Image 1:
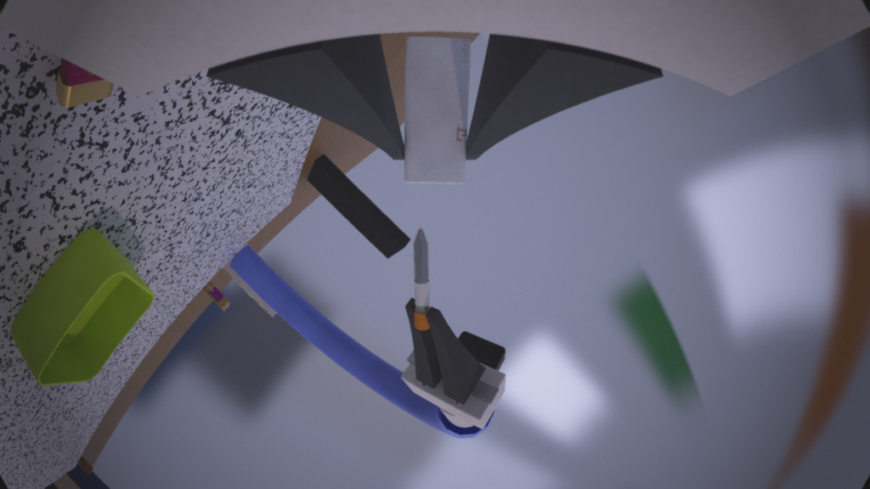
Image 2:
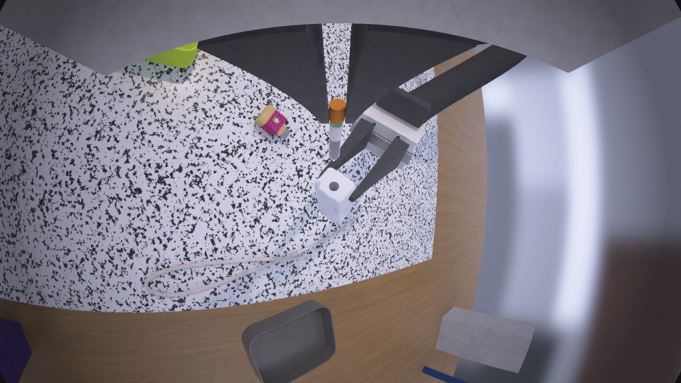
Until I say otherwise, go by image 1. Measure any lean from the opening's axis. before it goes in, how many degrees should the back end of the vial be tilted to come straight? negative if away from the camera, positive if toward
-2°
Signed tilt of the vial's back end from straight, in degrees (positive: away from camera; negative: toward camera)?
-2°
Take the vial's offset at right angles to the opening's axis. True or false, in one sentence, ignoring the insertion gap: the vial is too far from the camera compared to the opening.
False, it is not too far from the camera.
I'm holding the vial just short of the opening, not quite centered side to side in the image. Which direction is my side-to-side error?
Leftward.
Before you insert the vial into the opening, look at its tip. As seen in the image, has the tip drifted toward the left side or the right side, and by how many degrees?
The left side, 2 degrees
